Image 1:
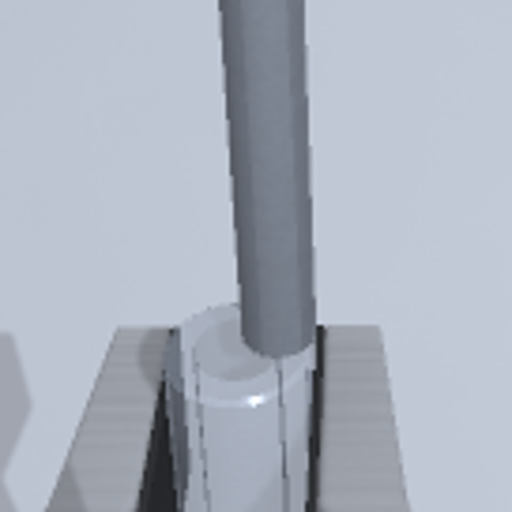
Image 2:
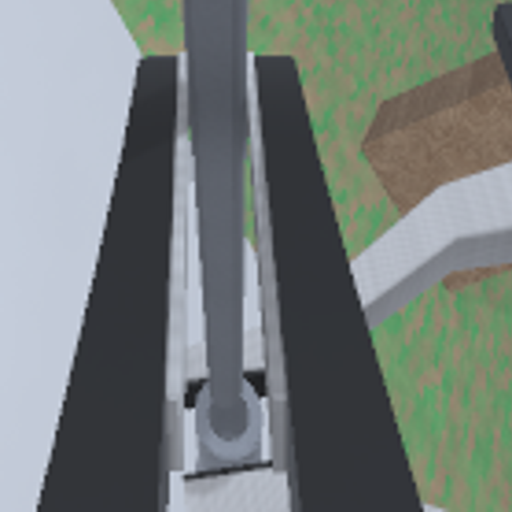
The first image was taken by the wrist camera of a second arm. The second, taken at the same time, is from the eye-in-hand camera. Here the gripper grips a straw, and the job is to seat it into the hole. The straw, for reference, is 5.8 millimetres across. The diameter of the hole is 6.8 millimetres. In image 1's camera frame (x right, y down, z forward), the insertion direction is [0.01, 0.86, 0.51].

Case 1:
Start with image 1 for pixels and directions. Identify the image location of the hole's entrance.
(236, 349)
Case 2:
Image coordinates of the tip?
(279, 331)
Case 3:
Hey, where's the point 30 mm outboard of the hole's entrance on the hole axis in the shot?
(213, 27)
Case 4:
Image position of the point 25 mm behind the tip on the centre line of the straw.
(264, 65)
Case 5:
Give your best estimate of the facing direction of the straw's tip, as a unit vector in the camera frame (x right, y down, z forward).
[0.01, 0.86, 0.51]
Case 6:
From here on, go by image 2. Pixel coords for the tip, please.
(225, 387)
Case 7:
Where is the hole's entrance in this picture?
(228, 415)
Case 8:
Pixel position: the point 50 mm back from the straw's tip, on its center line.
(222, 288)
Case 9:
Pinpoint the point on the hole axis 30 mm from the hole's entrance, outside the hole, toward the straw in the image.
(227, 364)
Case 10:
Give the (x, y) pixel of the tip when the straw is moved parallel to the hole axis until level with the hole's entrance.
(225, 390)
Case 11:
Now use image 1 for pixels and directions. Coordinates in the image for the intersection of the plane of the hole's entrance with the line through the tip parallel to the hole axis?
(280, 349)
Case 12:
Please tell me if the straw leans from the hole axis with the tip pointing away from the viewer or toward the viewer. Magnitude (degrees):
0°
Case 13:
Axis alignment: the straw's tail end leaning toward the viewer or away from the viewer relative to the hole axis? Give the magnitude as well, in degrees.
0°
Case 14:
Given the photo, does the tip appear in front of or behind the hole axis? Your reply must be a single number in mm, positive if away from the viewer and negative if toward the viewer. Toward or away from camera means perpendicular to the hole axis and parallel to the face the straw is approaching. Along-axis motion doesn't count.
0
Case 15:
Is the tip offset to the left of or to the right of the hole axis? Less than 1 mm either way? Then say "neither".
Right
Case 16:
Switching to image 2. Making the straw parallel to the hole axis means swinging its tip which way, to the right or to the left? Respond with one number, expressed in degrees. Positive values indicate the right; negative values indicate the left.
0
